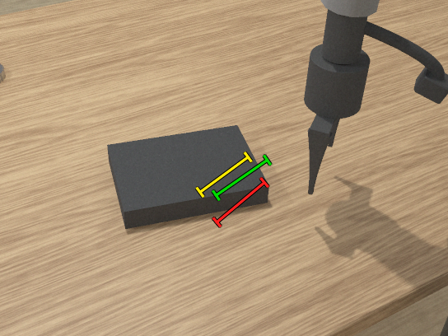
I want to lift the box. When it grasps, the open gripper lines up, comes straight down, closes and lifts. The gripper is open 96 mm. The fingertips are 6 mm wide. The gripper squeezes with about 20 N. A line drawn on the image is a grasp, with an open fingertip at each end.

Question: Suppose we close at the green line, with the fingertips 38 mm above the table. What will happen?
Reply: The fingers miss it, and close on air.
